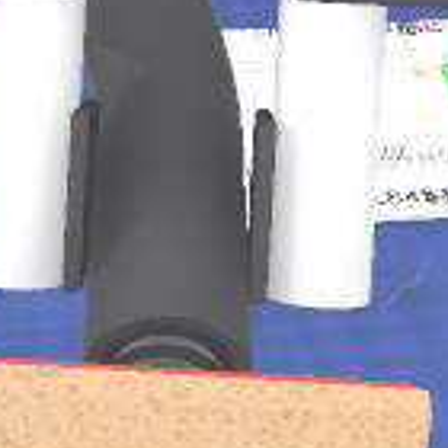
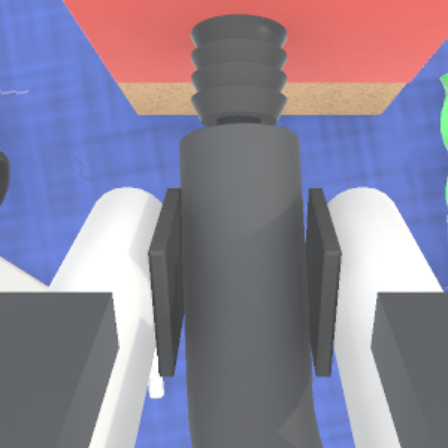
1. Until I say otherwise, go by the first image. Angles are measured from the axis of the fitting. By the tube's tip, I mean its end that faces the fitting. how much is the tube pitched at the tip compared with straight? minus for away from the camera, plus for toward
-4°

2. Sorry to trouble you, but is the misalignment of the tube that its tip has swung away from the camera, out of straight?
Yes

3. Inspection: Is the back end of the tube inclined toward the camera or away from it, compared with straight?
The back end is inclined 4° toward the camera.

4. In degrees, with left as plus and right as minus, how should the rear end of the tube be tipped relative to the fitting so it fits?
-3°

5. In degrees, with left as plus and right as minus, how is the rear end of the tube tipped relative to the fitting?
+3°

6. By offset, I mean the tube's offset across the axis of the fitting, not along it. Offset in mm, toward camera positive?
-3 mm

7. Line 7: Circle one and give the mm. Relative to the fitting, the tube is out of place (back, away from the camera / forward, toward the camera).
Back, away from the camera, 3 mm

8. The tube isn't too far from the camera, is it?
Yes, it is.
